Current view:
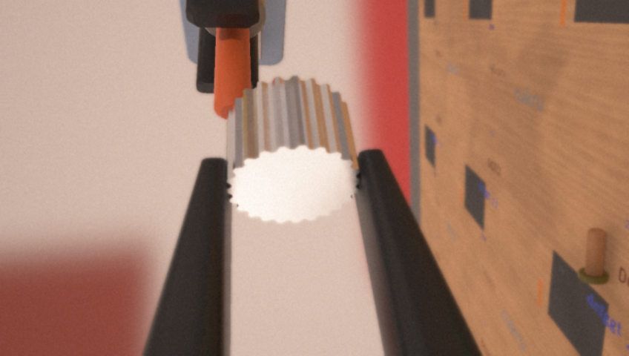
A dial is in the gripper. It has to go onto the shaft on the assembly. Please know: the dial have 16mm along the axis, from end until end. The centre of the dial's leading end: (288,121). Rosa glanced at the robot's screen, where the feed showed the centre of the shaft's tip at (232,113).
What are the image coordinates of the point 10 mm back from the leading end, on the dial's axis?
(292,160)
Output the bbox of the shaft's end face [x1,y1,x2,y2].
[220, 104, 244, 121]
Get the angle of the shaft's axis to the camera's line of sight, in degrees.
46.7°
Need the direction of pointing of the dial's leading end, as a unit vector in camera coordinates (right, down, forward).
[-0.10, -0.81, 0.58]
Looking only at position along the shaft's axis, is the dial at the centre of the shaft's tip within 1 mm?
Yes
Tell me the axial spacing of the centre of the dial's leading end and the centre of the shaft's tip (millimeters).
0 mm
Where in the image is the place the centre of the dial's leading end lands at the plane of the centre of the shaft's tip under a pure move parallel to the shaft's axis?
(288,120)
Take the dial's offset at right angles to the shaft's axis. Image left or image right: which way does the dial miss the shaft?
Image right
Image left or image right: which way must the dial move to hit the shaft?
Image left
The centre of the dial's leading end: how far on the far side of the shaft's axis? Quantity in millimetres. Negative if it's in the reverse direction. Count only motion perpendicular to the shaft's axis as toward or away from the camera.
3
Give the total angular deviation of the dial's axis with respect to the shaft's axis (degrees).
0.0°
